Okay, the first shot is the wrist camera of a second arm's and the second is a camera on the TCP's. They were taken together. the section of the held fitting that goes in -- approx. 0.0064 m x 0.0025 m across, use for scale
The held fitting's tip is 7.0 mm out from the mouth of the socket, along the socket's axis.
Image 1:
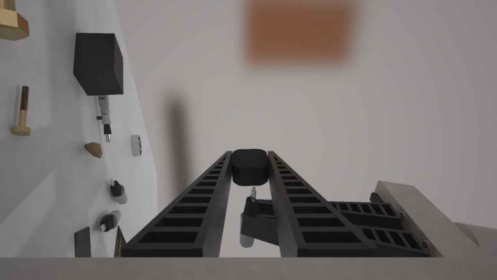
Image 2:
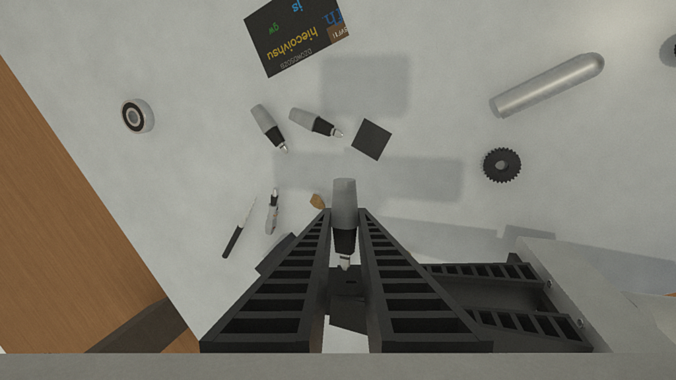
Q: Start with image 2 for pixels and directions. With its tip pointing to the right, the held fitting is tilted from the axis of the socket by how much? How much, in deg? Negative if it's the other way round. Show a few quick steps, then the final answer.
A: Tip at (345,270)
50 mm back along its center line: (344,183)
If it were straight, that would be at (336,186)
The difference has a component of 7.8 px to the right
At about 1.91 px/mm, that's 7.8 / 1.91 = 4.1 mm
Its tail end leans asin(4.1 / 50) = 5° that way, so its tip points to the left
Answer: -5
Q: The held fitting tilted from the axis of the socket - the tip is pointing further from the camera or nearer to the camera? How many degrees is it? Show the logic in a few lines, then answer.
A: Tip at (345,270)
50 mm back along its center line: (344,183)
If it were straight, that would be at (336,186)
The difference has a component of 3.2 px further from the camera
At about 0.6 px/mm, that's 3.2 / 0.6 = 5.3 mm
Its tail end leans asin(5.3 / 50) = 6° that way, so its tip points nearer to the camera
Answer: 6 degrees nearer
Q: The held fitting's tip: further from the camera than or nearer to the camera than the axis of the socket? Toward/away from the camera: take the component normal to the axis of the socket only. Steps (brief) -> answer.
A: Image 2: tip at (345,270), socket at (351,281)
Image 1: tip at (254,187), socket at (256,181)
Let g be the gap along the axis, d the offset away from image 2's camera, and s the offset to the right in image 2
s ≈ -2.9 mm
In image 2 it looks 6.6 mm out along the axis: 0.83 g + 0.56 d = 6.6
In image 1 it looks -1.2 mm across the axis (right is positive): -1.0 d - 0.1 s = -1.2
Solving: g = 6.9 mm, d = 1.5 mm
Answer: Further
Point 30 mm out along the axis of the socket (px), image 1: (255,214)
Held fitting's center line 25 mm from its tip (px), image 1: (250,215)
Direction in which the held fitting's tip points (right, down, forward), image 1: [0.12, -0.94, -0.33]
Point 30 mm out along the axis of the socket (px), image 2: (346,234)
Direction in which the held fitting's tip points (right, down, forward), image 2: [0.01, 0.97, 0.23]
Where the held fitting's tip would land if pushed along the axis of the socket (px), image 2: (346,280)
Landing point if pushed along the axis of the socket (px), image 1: (254,179)
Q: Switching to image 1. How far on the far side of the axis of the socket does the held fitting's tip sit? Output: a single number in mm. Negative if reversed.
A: 3.1
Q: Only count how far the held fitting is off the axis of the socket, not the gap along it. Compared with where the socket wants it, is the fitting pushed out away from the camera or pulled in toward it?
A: Pushed out
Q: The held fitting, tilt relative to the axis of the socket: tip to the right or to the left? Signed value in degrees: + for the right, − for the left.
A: 7
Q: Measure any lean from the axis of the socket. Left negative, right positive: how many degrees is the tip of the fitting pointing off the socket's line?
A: 7°
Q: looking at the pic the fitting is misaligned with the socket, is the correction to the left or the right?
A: to the right
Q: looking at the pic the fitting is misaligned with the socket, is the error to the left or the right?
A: to the left
